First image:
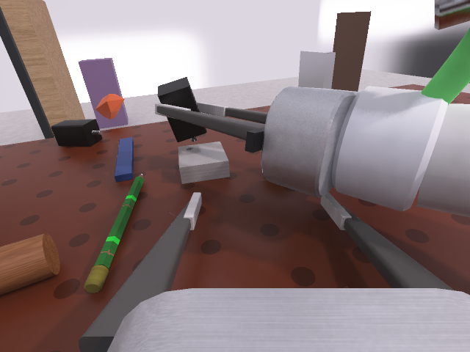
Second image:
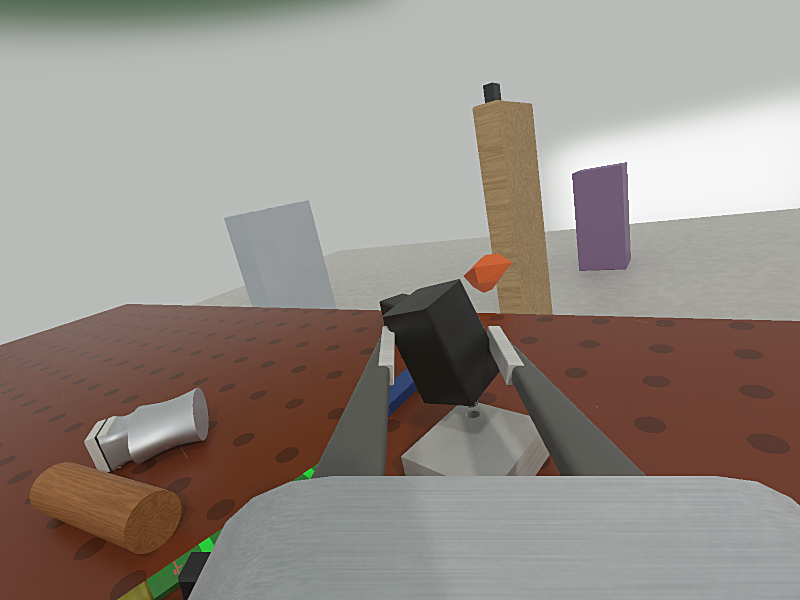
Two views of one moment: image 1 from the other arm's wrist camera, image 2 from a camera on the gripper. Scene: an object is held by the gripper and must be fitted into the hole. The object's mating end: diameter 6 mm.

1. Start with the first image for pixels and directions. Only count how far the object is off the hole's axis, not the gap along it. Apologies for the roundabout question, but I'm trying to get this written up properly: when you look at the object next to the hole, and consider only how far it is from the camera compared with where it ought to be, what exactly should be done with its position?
Move it farther from the camera

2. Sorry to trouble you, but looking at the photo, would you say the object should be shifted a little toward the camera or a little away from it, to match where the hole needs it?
away

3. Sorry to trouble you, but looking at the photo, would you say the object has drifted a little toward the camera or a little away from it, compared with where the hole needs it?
toward

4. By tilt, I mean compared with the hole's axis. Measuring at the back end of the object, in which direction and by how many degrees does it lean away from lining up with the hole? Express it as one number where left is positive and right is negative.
+12°

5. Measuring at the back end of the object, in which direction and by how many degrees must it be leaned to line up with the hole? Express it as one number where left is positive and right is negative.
-12°

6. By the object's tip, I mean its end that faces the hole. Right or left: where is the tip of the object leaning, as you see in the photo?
right

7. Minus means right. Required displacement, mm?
7 mm

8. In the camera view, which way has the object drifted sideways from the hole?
To the right

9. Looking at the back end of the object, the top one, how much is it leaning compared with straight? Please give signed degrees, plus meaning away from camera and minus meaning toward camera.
-8°
